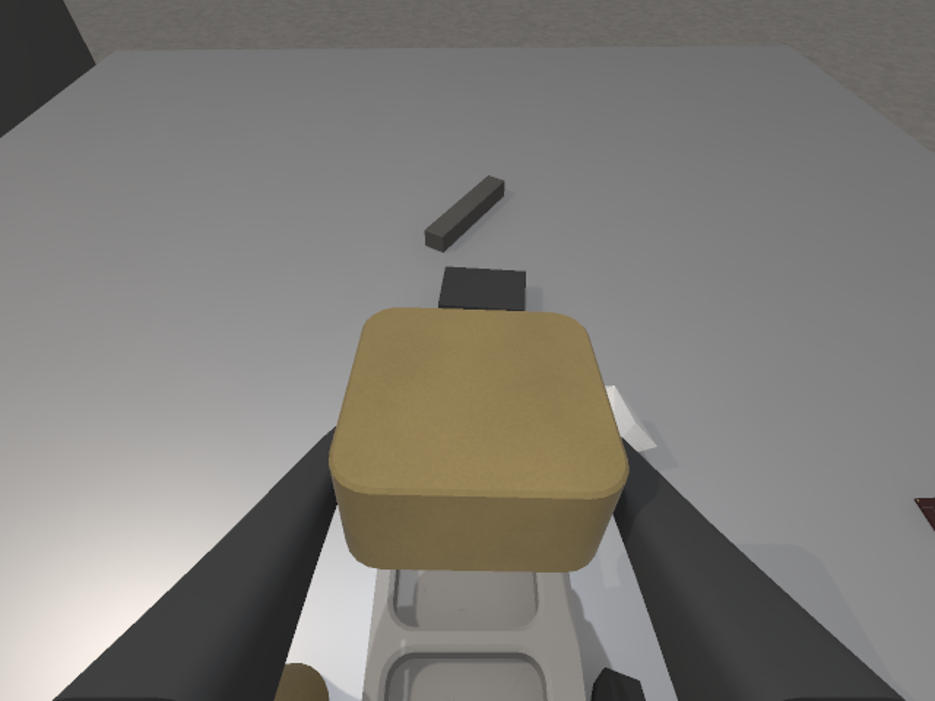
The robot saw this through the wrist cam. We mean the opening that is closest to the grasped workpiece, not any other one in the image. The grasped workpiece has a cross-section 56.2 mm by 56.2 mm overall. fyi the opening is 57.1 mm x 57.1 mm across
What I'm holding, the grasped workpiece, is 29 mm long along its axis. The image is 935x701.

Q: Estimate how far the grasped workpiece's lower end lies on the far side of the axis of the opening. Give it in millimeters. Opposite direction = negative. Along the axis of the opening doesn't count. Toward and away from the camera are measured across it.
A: -12.1

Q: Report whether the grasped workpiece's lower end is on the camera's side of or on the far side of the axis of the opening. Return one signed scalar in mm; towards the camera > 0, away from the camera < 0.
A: 12.1
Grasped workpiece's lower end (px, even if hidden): [471, 463]
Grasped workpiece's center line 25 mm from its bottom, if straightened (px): [472, 407]
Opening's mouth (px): [466, 548]

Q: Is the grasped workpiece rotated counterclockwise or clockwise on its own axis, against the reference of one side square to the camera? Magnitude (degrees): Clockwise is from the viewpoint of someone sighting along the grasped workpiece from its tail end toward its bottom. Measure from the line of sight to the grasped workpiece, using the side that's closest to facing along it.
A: Counterclockwise, 4°
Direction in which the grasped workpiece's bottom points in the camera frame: [-0.04, 0.77, 0.64]
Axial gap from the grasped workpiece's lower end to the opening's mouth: 94.6 mm

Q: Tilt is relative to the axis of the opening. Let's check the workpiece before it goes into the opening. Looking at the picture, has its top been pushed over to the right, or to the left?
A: Right

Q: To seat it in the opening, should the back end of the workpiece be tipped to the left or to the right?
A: left

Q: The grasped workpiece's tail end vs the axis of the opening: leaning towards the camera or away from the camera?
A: Away

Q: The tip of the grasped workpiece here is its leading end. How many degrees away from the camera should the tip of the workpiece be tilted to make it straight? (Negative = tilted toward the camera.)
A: 9°
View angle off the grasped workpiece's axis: 37°
